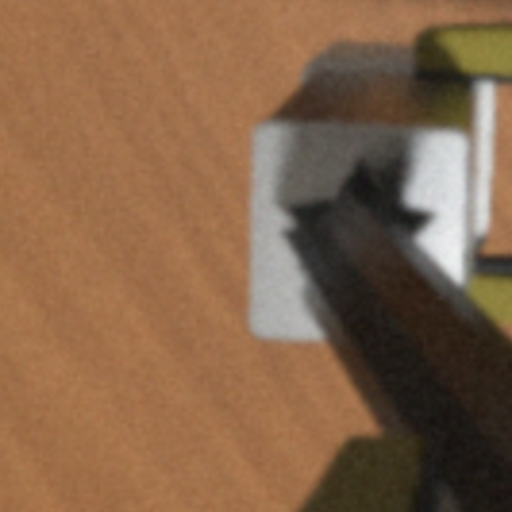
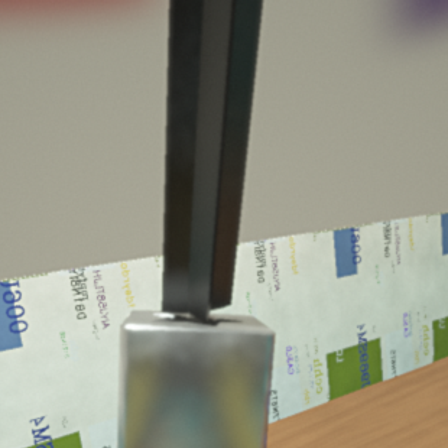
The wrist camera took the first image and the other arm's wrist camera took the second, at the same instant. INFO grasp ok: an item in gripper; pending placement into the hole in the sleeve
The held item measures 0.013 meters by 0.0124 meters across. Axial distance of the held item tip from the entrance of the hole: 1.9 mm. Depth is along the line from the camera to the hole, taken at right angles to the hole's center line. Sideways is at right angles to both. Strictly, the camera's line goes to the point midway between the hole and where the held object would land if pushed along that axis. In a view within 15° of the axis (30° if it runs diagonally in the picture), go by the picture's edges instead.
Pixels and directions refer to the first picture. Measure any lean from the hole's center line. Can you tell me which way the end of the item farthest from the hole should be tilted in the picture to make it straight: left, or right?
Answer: Left
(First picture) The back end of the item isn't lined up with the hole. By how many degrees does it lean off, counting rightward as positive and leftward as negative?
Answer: +18.8°
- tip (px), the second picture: (193, 307)
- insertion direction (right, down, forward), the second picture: [-0.05, 0.98, 0.18]
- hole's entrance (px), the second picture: (195, 319)
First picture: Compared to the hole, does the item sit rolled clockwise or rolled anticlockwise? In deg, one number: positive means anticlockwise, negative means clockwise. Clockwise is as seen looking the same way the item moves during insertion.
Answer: 0.0
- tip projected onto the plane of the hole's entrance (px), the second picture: (192, 317)
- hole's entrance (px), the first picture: (358, 236)
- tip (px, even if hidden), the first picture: (338, 244)
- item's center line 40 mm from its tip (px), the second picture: (209, 44)
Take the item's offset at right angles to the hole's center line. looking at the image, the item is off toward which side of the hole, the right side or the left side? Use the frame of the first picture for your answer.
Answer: the left side
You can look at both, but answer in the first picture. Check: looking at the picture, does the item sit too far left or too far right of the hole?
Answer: Too far left
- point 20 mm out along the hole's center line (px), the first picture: (331, 294)
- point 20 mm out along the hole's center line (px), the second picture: (201, 200)
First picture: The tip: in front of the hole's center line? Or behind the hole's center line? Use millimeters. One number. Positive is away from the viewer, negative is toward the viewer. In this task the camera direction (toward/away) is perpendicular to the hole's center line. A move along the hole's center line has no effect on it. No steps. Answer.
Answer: 1
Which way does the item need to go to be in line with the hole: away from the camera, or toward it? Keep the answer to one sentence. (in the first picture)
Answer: It needs to go toward the camera.
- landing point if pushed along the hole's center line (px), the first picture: (341, 239)
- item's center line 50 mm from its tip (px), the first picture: (489, 440)
